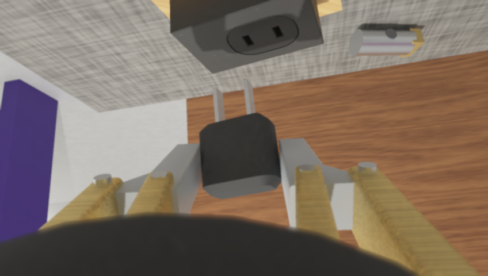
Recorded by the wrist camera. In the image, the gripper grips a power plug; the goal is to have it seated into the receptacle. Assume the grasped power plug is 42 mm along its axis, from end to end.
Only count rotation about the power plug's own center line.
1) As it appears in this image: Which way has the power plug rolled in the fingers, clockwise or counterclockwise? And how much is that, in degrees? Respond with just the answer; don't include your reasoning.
17° counterclockwise
